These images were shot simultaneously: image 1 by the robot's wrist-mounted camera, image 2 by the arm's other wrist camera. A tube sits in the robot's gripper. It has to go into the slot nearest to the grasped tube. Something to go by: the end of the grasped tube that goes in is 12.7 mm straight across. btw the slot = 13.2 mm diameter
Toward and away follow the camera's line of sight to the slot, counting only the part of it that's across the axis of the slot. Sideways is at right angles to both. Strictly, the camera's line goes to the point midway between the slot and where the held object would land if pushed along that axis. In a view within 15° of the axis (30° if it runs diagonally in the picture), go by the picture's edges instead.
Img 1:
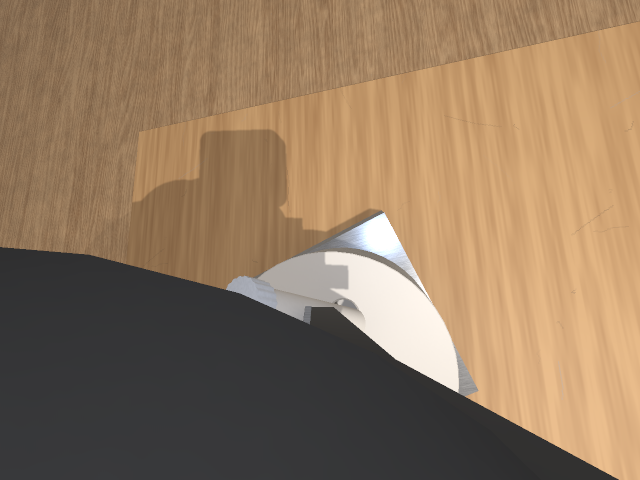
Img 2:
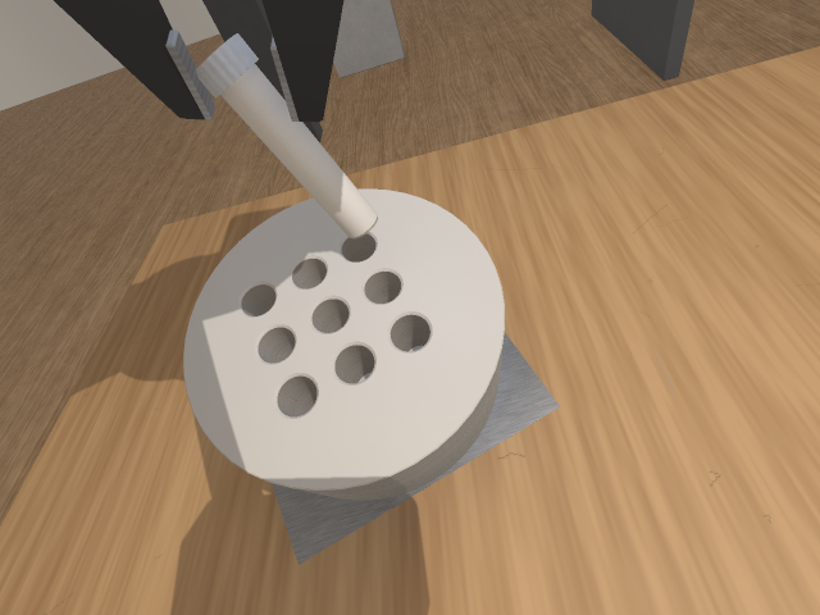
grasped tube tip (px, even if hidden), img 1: (353, 323)
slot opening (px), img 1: (343, 314)
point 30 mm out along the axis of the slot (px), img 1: (334, 333)
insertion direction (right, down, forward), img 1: [0.19, -0.02, 0.98]
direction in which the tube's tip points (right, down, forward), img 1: [0.58, 0.28, 0.76]
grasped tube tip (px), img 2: (364, 227)
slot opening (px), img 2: (358, 245)
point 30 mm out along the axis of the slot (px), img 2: (332, 189)
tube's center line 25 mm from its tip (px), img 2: (314, 169)
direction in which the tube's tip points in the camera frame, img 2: [0.56, 0.62, 0.55]
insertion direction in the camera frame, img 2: [0.15, 0.46, 0.87]
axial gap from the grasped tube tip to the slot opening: 12 mm
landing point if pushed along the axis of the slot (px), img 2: (372, 246)
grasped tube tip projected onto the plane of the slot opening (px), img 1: (355, 317)
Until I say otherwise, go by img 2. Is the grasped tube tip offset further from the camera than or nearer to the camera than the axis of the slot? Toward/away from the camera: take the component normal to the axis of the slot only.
nearer
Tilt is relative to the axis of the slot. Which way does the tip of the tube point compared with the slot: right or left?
Right
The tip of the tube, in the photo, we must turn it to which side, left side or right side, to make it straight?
left
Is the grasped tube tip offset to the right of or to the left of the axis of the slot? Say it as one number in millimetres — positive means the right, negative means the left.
+5
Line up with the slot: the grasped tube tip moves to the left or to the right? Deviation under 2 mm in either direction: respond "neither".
left
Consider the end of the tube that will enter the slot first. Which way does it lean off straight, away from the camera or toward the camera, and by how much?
Toward the camera, 27°
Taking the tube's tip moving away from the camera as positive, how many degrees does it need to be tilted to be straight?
27°
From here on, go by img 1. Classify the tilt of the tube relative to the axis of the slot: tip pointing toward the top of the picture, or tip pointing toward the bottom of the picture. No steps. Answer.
down
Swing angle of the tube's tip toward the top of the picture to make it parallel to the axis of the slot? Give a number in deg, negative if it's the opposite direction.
+17
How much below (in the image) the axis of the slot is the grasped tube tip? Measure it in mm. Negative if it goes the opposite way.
+1
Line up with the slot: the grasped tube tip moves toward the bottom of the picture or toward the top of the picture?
up
